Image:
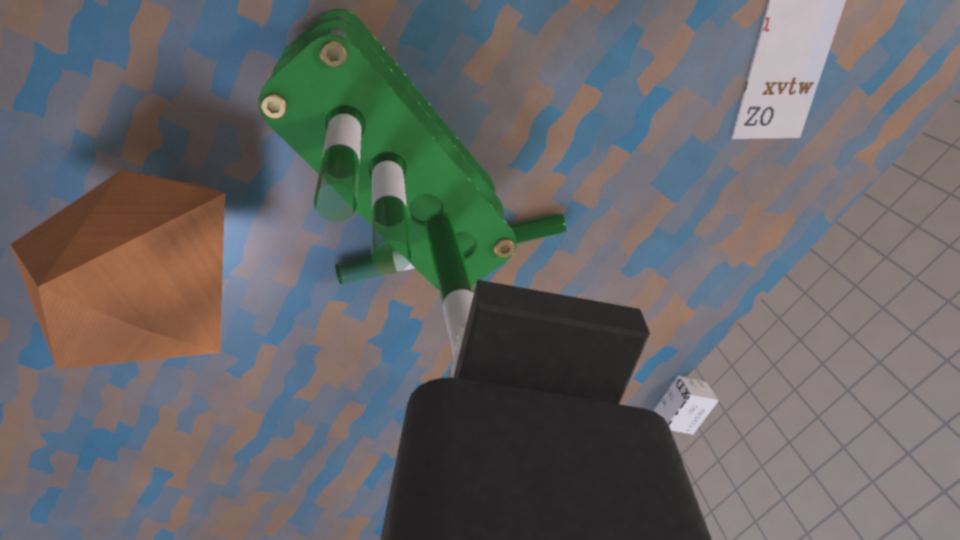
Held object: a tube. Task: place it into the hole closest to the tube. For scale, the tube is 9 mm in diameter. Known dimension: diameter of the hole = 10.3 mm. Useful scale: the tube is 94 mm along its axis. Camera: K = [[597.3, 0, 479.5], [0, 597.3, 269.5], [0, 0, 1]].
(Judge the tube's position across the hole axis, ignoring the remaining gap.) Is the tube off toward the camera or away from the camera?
away from the camera
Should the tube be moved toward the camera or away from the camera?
toward the camera
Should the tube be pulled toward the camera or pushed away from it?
pulled
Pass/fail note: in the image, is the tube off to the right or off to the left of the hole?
Off to the right
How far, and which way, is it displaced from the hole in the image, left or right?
3 mm right
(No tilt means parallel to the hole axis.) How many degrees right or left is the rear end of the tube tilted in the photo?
2° right.
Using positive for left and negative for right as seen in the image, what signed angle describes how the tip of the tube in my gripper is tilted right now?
2°
